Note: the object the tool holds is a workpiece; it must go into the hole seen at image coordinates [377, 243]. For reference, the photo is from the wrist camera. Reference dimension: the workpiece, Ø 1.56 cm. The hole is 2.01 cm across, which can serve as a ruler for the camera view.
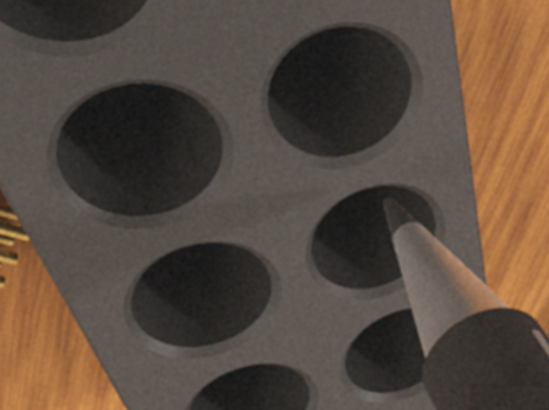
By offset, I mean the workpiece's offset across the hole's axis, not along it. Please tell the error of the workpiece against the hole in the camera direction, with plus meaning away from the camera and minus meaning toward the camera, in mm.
-12.1 mm

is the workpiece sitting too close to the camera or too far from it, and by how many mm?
too close to the camera, 12.1 mm

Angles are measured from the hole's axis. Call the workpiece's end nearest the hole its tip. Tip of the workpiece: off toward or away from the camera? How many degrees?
Away, 3°

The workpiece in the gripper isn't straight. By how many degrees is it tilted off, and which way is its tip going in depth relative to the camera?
3°, tip away from the camera
